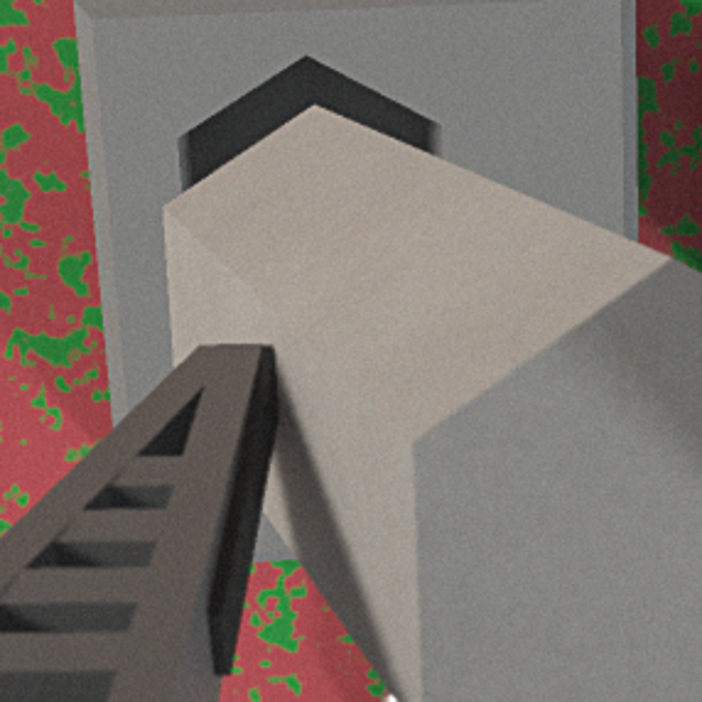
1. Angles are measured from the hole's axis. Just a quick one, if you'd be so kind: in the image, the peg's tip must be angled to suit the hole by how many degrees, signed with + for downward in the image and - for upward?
-2°
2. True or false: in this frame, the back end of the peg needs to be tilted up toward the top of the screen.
False
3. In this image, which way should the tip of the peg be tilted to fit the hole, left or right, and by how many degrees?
Right, 12 degrees
